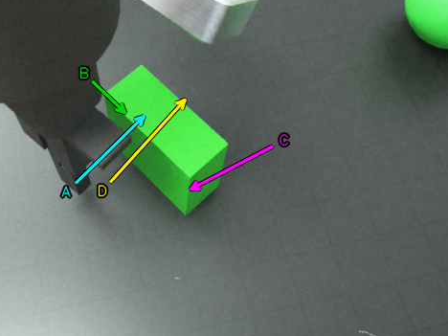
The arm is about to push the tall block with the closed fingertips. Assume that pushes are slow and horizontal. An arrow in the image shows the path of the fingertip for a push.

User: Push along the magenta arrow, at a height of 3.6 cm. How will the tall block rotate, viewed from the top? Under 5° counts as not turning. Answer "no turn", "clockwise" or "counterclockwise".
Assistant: clockwise
